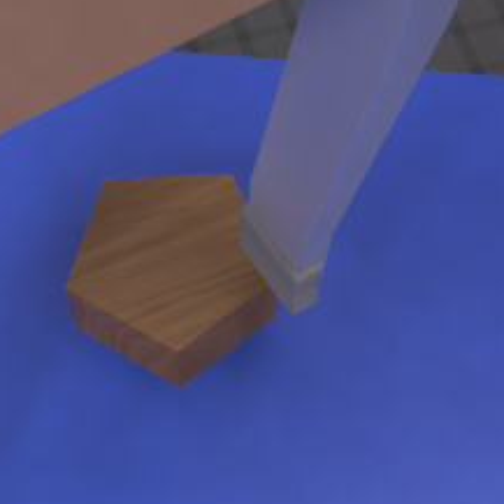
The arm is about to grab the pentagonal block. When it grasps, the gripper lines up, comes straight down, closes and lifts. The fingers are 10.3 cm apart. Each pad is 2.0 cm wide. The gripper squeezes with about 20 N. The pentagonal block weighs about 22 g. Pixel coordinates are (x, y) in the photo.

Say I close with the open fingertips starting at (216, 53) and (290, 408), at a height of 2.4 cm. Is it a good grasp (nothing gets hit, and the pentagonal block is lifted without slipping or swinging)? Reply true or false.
false
